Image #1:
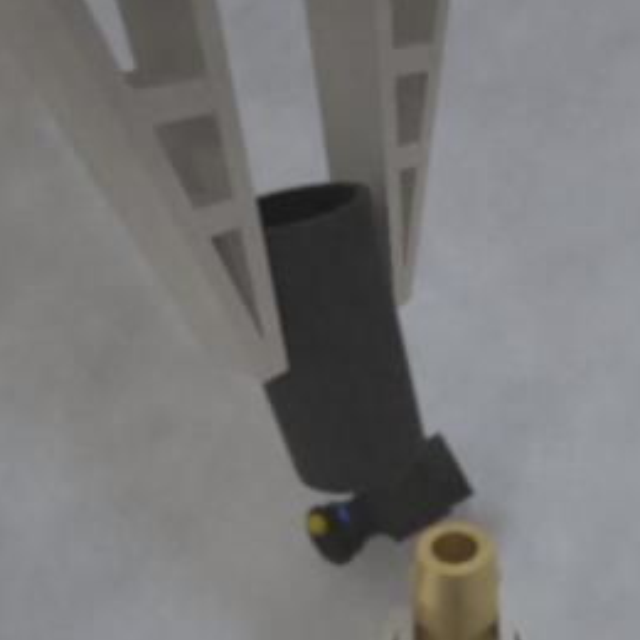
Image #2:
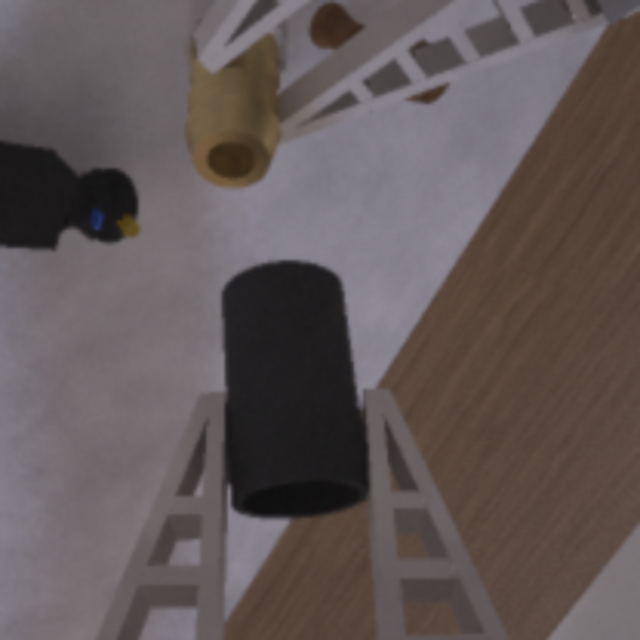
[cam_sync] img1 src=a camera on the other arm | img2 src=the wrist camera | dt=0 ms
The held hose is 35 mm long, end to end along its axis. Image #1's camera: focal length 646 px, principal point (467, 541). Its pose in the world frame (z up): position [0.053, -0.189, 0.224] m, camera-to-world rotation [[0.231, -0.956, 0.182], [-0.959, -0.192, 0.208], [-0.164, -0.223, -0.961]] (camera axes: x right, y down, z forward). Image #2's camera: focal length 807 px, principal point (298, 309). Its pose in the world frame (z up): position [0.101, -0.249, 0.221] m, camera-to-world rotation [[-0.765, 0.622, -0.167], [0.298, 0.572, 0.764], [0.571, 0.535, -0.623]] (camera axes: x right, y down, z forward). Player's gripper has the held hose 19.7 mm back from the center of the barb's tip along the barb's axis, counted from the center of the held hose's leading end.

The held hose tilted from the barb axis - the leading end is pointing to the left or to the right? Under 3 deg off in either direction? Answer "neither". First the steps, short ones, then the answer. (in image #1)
Leading end at (361, 454)
30 mm back along its center line: (298, 248)
If it were straight, that would be at (333, 247)
The difference has a component of 36.1 px to the left
At about 8.45 px/mm, that's 36.1 / 8.45 = 4.3 mm
Its back end leans asin(4.3 / 30) = 8° that way, so its leading end points to the right
=> Right

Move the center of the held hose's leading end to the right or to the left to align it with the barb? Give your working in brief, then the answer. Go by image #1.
Leading end at (361, 454), barb at (454, 547)
Gap along the axis ≈ 19.7 mm
Pushed straight on, it lands at (374, 549)
Its miss has a component of 80.3 px to the left
Scale that way ≈ 5.84 px/mm
Offset = 80.3 / 5.84 = 13.8 mm
=> Right

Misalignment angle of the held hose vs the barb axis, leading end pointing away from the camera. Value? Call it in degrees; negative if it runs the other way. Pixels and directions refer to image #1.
-2
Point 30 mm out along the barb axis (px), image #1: (451, 392)
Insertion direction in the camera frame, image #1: [0.00, 0.74, 0.68]
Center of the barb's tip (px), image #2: (231, 160)
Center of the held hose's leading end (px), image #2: (282, 292)
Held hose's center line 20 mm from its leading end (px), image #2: (292, 405)
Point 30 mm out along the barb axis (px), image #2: (226, 301)
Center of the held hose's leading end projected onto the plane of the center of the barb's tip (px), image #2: (281, 206)
